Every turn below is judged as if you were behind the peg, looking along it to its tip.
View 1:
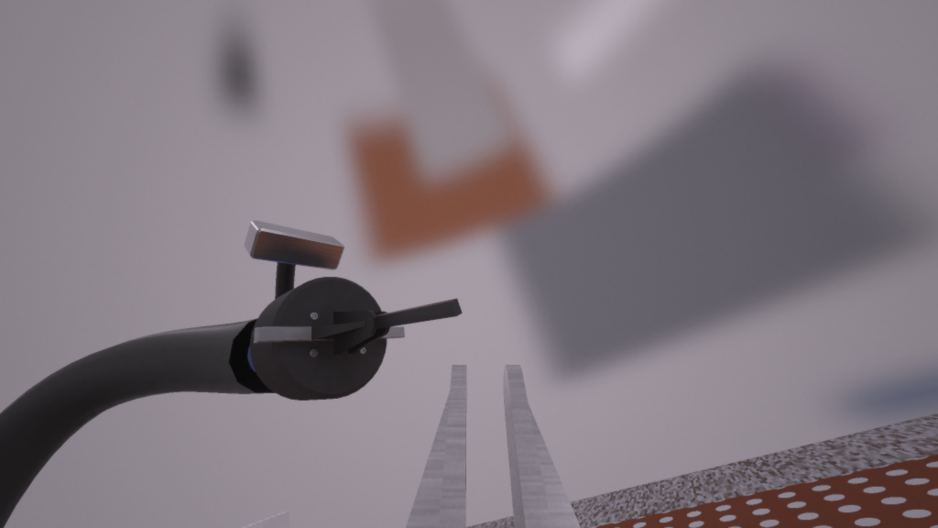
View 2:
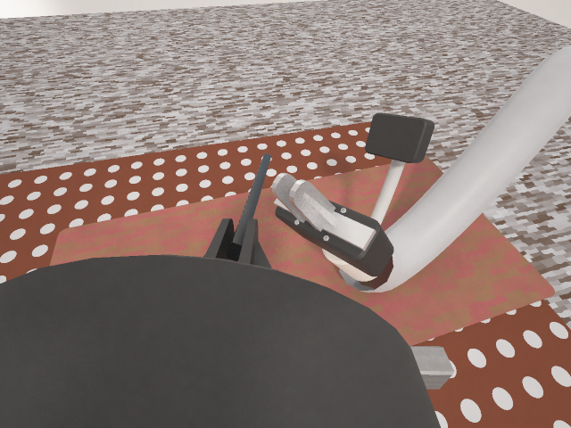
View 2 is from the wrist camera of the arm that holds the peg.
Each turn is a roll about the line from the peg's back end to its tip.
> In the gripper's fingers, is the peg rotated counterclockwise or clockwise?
clockwise
